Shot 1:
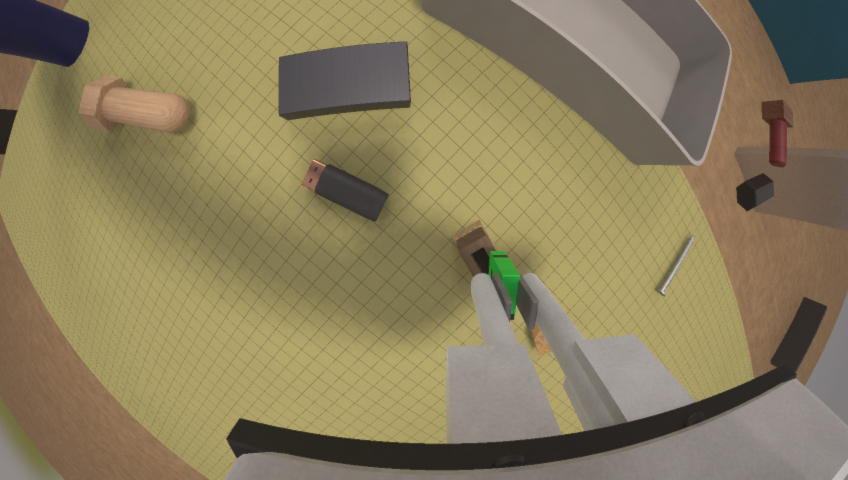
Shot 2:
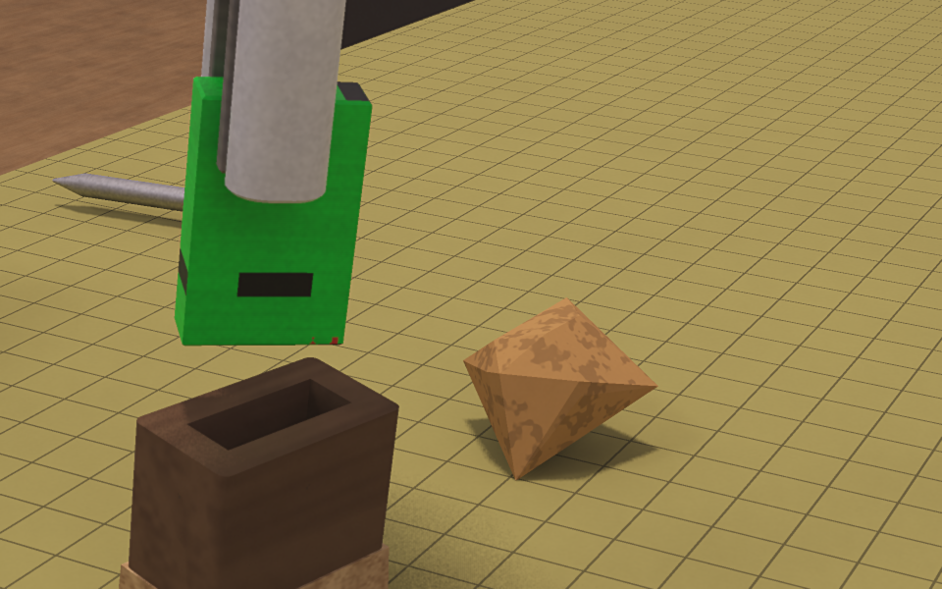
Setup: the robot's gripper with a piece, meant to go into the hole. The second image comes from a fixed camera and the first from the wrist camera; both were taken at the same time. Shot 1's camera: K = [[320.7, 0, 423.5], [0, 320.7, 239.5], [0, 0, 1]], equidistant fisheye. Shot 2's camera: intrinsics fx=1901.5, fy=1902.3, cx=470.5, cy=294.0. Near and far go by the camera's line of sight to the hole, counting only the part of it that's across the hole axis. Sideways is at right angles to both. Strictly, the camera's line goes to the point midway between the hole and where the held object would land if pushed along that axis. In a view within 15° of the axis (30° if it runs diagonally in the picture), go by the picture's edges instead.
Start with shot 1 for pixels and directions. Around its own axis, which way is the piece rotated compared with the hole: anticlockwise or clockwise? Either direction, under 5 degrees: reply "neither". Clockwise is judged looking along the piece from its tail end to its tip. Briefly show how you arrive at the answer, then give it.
Across its tip, its midline runs from (488, 270) to (502, 270)
Matched to the hole, that would run from (489, 273) to (502, 266)
So it's rolled about 32° clockwise
Final answer: Clockwise
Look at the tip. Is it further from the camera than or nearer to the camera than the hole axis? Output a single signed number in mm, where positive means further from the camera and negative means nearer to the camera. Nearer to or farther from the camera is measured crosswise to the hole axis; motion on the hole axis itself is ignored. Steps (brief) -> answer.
Shot 1: tip at (495, 270), hole at (486, 267)
Shot 2: tip at (258, 333), hole at (271, 413)
Let g be the gap along the axis, d the offset away from shot 1's camera, and s the offset to the right in shot 1
s ≈ 3.4 mm
In shot 1 it looks 3.0 mm out along the axis: 0.37 g + 0.93 d - 0.03 s = 3.0
In shot 2 it looks 8.9 mm out along the axis: 0.87 g + 0.31 d + 0.37 s = 8.9
Solving: g = 8.9 mm, d = -0.2 mm
Final answer: -0.2
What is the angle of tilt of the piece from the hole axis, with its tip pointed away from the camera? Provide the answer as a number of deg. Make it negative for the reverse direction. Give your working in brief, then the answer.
If it were straight, the piece would be seen about 23° from end-on
It's seen about 23° from end-on
Its tail end leans 23 - 23 = 0°
Final answer: 0
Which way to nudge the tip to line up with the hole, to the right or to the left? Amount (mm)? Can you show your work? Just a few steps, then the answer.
Tip at (495, 270), hole at (486, 267)
Gap along the axis ≈ 8.8 mm
Pushed straight in, it lands at (492, 263)
Its miss has a component of 7.0 px to the right
Scale that way ≈ 2.08 px/mm
Offset = 7.0 / 2.08 = 3.4 mm
Final answer: Left, 3.4 mm
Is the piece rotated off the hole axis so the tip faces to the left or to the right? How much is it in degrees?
Right, 1 degree
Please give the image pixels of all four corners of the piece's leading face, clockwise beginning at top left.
(490, 250), (504, 250), (501, 288), (487, 288)
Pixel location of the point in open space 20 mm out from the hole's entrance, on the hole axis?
(493, 282)
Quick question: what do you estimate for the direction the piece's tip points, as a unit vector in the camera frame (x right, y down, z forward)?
[0.05, -0.27, 0.96]
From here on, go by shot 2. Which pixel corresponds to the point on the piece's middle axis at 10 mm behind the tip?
(266, 254)
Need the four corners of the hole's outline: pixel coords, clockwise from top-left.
(186, 424), (310, 378), (351, 402), (228, 450)
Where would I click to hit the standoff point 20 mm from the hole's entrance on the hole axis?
(285, 255)
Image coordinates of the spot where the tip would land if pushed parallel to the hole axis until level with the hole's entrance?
(252, 401)
